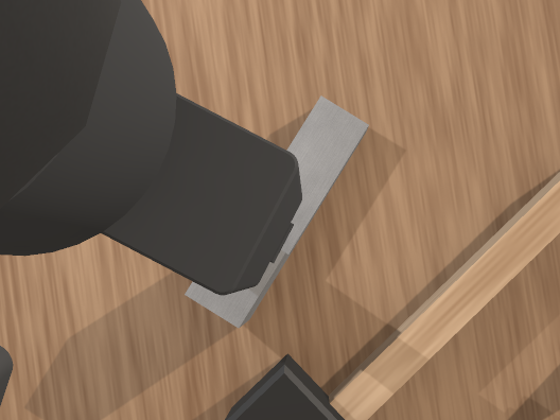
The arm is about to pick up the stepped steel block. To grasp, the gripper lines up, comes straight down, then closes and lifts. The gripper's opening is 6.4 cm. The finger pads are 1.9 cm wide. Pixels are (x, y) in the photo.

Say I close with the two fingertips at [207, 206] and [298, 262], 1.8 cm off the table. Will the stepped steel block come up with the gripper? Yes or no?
Yes
